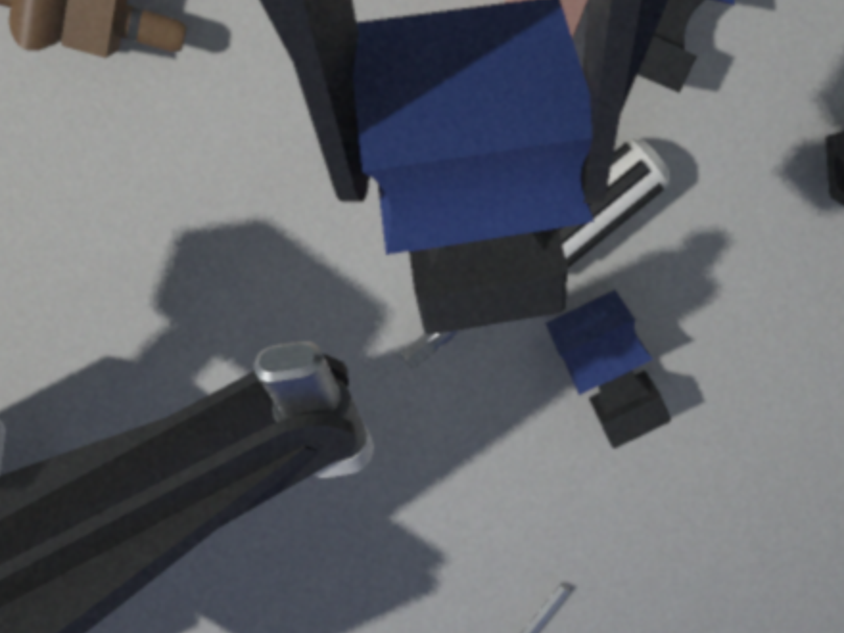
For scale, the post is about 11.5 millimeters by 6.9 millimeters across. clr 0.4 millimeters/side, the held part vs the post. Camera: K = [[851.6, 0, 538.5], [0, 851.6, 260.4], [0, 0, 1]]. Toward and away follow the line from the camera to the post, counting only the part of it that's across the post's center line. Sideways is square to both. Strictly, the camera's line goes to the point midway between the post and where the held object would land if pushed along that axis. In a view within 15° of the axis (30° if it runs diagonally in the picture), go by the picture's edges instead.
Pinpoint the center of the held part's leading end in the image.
(487,276)
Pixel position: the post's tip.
(286,358)
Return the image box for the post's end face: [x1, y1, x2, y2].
[259, 344, 313, 372]
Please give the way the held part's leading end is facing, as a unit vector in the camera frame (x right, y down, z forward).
[0.00, 0.54, 0.84]
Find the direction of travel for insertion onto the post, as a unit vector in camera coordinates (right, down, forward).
[0.00, 0.54, 0.84]
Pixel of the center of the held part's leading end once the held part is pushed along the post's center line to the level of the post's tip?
(489,305)
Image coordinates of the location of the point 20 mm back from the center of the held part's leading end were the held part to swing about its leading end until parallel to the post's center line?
(480,204)
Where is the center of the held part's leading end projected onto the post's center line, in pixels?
(271,330)
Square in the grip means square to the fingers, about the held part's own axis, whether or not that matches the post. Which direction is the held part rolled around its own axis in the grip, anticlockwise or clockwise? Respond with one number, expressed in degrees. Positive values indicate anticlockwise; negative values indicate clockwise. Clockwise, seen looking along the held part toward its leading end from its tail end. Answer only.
+10.3
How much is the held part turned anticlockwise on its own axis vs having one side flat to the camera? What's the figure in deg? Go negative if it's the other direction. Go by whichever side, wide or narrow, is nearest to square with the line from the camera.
+4.7
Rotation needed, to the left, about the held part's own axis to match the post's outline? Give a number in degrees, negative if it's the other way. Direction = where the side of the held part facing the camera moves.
+1.5
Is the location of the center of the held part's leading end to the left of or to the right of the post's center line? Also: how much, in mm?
35.6 mm right
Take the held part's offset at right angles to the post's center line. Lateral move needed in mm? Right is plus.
-35.6 mm
